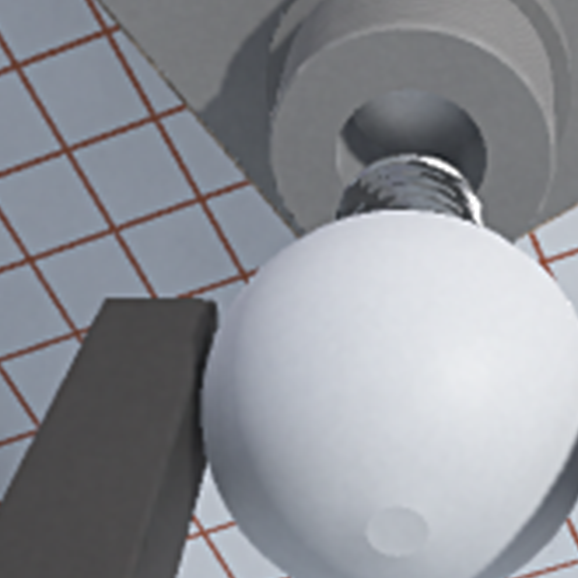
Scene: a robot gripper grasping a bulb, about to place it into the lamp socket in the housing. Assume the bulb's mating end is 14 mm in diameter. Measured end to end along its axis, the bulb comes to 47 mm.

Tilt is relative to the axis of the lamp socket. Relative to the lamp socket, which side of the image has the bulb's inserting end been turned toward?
Left
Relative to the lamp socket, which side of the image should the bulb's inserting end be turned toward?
Right
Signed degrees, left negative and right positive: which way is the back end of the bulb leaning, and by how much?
+2°
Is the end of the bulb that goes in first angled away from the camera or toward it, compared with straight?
away
